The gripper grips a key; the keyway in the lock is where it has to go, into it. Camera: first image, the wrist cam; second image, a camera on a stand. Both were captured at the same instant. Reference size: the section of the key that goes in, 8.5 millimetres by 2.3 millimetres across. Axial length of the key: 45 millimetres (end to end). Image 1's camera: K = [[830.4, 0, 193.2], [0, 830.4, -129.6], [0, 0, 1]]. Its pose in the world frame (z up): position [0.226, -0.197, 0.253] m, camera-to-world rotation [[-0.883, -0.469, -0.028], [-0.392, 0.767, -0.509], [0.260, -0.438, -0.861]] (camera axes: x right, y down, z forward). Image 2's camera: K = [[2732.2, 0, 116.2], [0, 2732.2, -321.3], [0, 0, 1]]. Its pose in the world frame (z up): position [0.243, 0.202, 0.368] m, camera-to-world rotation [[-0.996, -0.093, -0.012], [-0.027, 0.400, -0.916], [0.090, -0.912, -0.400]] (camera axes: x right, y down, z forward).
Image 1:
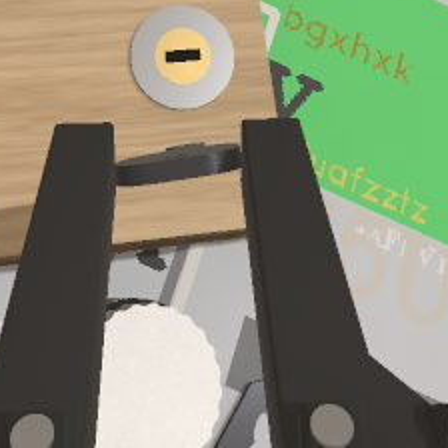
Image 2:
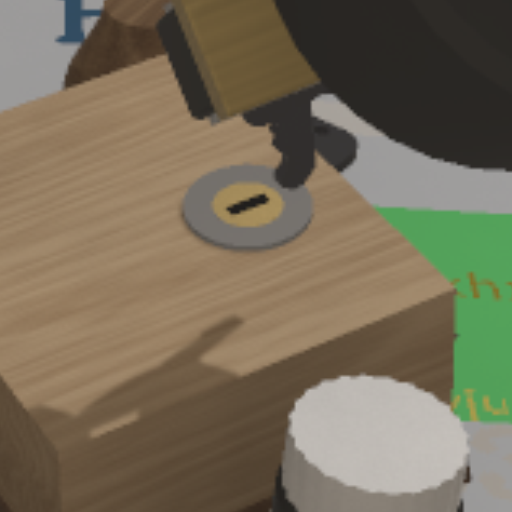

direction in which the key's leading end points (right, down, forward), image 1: [0.03, 0.25, 0.97]
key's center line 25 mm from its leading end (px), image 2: (288, 99)
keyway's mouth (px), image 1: (182, 55)
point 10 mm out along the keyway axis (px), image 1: (187, 46)
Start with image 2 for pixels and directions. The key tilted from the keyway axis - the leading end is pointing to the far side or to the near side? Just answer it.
far side
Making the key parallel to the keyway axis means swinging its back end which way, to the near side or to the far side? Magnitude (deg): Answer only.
far side, 14°
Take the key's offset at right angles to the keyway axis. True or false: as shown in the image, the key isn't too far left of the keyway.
True
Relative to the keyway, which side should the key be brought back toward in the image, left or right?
Left
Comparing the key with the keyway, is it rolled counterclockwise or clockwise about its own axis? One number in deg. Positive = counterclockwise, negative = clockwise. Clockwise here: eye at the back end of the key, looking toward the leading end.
2
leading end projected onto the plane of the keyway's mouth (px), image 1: (174, 163)
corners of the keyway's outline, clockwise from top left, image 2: (224, 207), (263, 193), (270, 201), (232, 216)
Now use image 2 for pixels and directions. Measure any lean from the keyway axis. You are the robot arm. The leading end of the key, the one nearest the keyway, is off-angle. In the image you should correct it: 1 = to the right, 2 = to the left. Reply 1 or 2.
2
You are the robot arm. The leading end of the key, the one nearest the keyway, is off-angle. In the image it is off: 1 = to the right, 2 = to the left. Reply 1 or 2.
1
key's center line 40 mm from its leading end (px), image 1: (177, 166)
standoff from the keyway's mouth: 24.7 mm
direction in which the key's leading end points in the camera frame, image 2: [0.10, 0.75, 0.66]
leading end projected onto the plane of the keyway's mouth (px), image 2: (295, 283)
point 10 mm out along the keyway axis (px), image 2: (247, 165)
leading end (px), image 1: (186, 149)
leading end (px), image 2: (295, 183)
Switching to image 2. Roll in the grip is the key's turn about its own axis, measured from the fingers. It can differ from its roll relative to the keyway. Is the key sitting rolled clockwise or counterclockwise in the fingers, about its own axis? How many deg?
counterclockwise, 7°
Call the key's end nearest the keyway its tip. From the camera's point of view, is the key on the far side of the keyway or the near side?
The near side
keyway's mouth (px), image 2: (247, 204)
